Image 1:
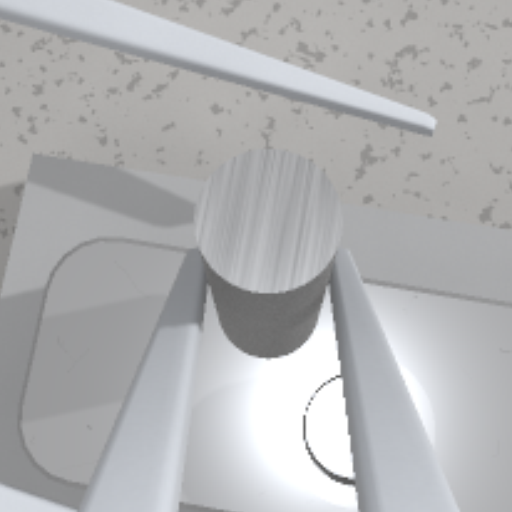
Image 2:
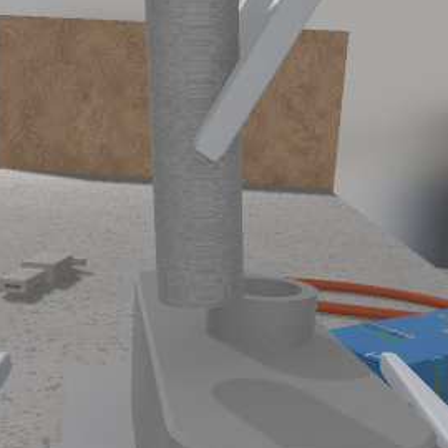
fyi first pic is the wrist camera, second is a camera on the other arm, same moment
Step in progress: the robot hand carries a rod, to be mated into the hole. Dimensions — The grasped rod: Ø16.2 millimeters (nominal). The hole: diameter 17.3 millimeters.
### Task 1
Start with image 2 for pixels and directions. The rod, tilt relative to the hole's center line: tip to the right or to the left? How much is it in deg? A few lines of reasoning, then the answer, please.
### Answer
Tip at (200, 298)
50 mm back along its center line: (192, 16)
If it were straight, that would be at (216, 15)
The difference has a component of 25.2 px to the left
At about 5.81 px/mm, that's 25.2 / 5.81 = 4.3 mm
Its rear end leans asin(4.3 / 50) = 5° that way, so its tip points to the right
Answer: 5° right
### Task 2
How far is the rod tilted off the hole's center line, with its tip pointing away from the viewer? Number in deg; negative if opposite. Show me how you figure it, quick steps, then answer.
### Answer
If it were straight, the rod would be seen about 76° from end-on
It's seen about 77° from end-on
Its rear end leans 77 - 76 = 1° away from the viewer, so its tip points toward the viewer
Answer: -1
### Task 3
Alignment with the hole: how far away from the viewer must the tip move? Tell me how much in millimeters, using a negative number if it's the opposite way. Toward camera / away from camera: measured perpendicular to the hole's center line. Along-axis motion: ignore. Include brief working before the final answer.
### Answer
Tip at (200, 298), hole at (262, 286)
Gap along the axis ≈ 1.6 mm
Pushed straight in, it lands at (200, 306)
Its miss has a component of 23.7 px toward the viewer
Scale that way ≈ 1.2 px/mm
Offset = 23.7 / 1.2 = 19.8 mm
Answer: 19.8
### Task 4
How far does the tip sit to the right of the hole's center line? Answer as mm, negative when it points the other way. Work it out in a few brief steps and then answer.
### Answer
Tip at (200, 298), hole at (262, 286)
Gap along the axis ≈ 1.6 mm
Pushed straight in, it lands at (200, 306)
Its miss has a component of 60.4 px to the left
Scale that way ≈ 4.96 px/mm
Offset = 60.4 / 4.96 = 12.2 mm
Answer: -12.2
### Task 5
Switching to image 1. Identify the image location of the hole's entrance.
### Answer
(358, 428)
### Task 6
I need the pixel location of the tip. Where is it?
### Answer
(268, 307)
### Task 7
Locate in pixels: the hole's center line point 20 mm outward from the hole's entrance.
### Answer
(361, 430)
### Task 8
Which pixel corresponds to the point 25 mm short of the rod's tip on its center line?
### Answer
(268, 276)
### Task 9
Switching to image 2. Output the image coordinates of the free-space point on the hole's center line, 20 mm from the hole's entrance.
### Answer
(269, 193)
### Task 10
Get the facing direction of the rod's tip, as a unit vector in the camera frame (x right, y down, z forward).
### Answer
[0.03, 0.98, 0.20]
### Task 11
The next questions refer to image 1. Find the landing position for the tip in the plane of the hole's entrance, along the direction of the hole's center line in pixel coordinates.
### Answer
(268, 307)
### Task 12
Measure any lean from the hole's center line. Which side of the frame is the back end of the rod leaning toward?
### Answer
Right
